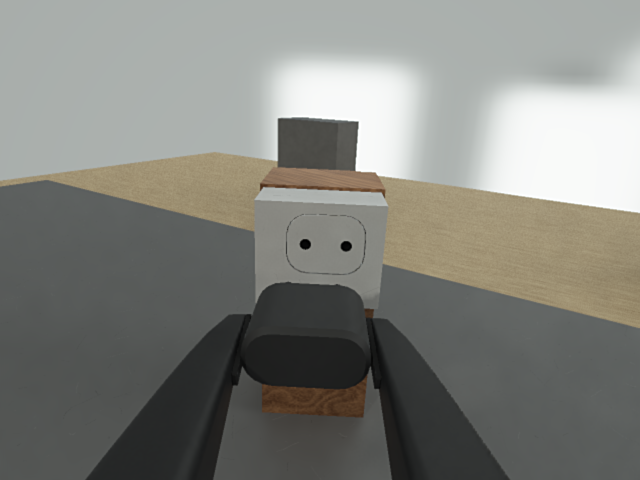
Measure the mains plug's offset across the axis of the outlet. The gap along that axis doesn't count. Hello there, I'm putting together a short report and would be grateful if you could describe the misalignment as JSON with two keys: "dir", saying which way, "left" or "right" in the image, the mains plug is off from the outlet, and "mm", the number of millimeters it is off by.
{"dir": "left", "mm": 4}
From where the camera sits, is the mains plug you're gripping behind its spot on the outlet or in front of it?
Behind
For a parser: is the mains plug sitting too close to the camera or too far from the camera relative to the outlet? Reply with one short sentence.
It is too far from the camera.
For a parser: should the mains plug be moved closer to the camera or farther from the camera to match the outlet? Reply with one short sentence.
It should be moved closer to the camera.
